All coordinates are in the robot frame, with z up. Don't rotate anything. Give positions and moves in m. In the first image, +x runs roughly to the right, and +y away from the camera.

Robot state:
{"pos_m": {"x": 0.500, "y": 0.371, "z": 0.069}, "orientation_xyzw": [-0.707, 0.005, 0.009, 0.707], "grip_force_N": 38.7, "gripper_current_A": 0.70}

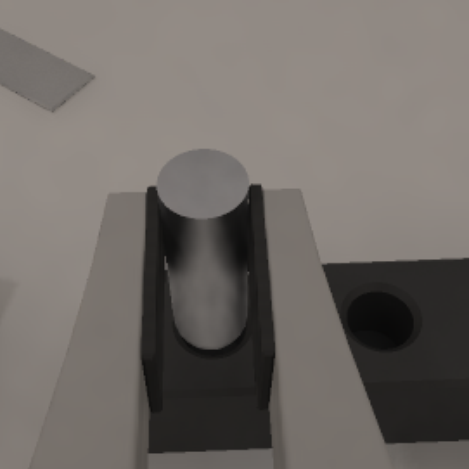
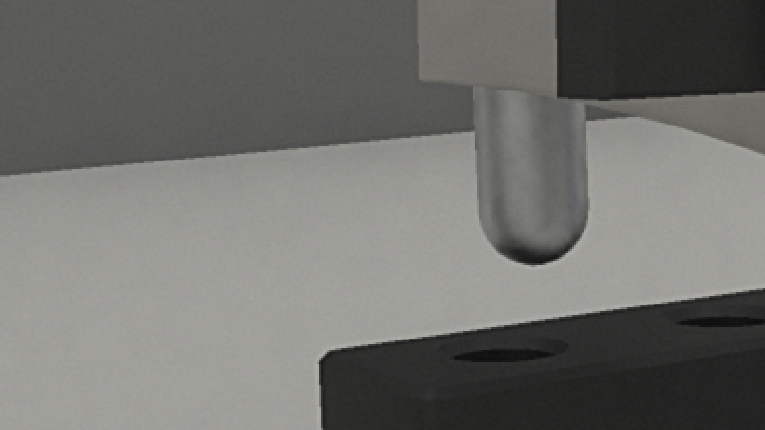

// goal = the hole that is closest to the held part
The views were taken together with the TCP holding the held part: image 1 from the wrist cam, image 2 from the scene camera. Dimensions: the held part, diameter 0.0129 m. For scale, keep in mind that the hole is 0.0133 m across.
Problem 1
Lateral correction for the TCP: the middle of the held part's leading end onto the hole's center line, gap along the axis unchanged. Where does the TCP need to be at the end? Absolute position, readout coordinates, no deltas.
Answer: {"x": 0.500, "y": 0.379, "z": 0.069}
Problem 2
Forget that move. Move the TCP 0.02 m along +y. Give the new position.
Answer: {"x": 0.500, "y": 0.391, "z": 0.069}
